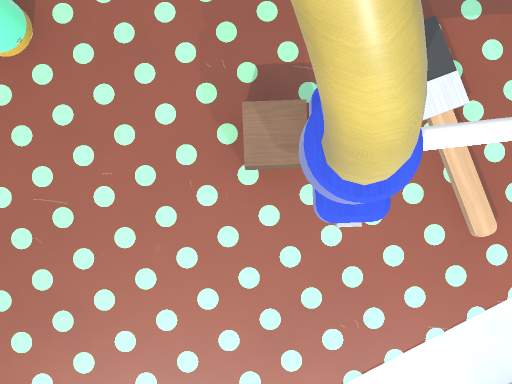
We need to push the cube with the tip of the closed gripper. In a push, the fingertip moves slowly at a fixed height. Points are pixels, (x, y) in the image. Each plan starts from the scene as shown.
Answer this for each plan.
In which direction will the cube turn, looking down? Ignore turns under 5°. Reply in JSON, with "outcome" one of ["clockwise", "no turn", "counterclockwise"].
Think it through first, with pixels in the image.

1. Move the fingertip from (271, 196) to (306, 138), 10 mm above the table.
Center of mass: (274, 136)
Looking along the push, its line passes 21 mm right of the center of mass.
Pushing on the right turns it counterclockwise.
Answer: {"outcome": "counterclockwise"}

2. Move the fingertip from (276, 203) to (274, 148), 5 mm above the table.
Center of mass: (274, 136)
The line of the push goes through the center of mass.
That leaves almost no lever to turn it.
Answer: {"outcome": "no turn"}

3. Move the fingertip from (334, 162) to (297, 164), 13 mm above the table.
Center of mass: (274, 136)
Looking along the push, its line passes 21 mm left of the center of mass.
Pushing on the left turns it clockwise.
Answer: {"outcome": "clockwise"}

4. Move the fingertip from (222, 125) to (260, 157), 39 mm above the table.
Center of mass: (274, 136)
Looking along the push, its line passes 20 mm right of the center of mass.
Pushing on the right turns it counterclockwise.
Answer: {"outcome": "counterclockwise"}

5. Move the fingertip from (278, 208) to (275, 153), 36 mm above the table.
Center of mass: (274, 136)
The line of the push goes through the center of mass.
That leaves almost no lever to turn it.
Answer: {"outcome": "no turn"}

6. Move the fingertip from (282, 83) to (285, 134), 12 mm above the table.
Center of mass: (274, 136)
Looking along the push, its line passes 8 mm left of the center of mass.
Pushing on the left turns it clockwise.
Answer: {"outcome": "clockwise"}
